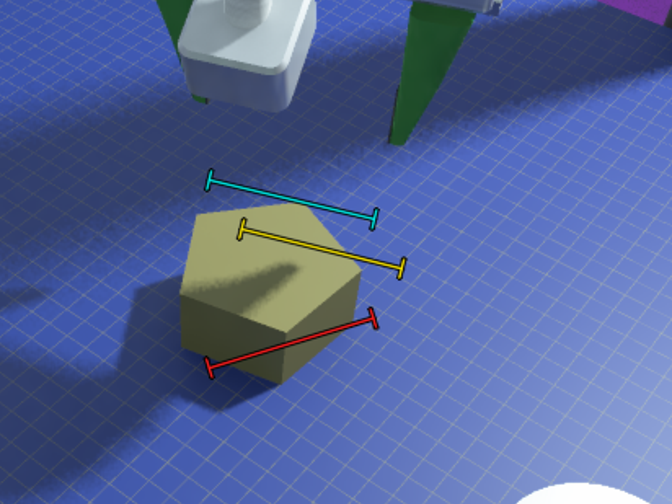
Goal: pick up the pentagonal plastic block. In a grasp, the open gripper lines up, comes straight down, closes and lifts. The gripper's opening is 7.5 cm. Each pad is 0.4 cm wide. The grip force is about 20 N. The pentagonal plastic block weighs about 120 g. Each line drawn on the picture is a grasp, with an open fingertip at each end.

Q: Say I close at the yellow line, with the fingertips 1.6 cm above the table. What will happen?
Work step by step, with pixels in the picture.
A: Open fingertips: [241, 229] and [401, 268]
Way in: clear.
The fingers overlap it by 1.8 cm from their tips.
They meet a corner or a slope.
That's too steep for friction to hold.
Answer: It slips out as the fingers close.
